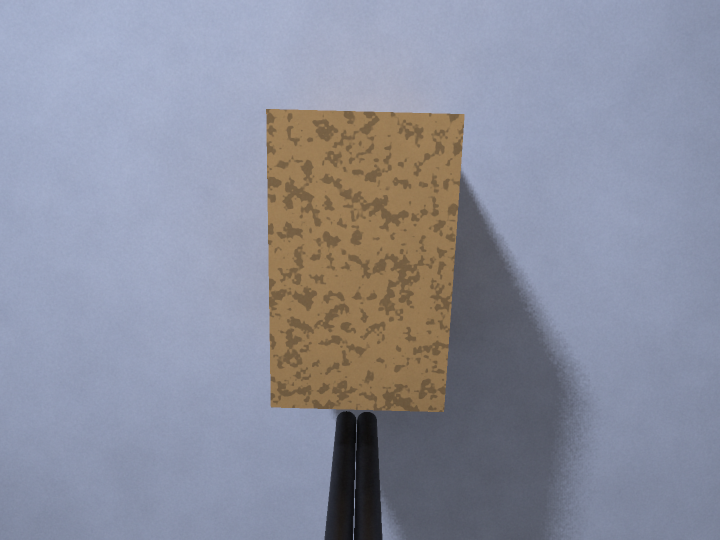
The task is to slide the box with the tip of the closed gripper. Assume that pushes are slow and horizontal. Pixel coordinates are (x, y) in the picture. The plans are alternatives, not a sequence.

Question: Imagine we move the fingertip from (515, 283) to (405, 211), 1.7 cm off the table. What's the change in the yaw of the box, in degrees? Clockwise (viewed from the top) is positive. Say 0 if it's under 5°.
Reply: -12

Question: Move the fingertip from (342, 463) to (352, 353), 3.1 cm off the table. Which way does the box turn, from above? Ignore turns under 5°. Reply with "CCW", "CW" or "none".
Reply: none

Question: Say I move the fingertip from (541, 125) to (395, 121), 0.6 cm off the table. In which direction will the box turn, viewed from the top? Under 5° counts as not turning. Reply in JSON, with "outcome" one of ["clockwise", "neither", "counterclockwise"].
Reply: {"outcome": "counterclockwise"}

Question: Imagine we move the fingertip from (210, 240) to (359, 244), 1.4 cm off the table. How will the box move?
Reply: It slides along with almost no turn.

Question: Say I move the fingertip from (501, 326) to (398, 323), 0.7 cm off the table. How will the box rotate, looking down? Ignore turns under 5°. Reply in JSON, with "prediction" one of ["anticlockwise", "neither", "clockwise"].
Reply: {"prediction": "clockwise"}

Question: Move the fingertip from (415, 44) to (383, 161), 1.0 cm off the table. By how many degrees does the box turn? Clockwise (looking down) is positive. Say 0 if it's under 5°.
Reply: 0

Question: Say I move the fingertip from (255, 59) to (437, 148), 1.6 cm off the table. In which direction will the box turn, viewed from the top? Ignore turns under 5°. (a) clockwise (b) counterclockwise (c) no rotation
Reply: a

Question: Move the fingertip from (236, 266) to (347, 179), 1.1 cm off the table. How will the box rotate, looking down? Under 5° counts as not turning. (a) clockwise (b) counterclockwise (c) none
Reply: a
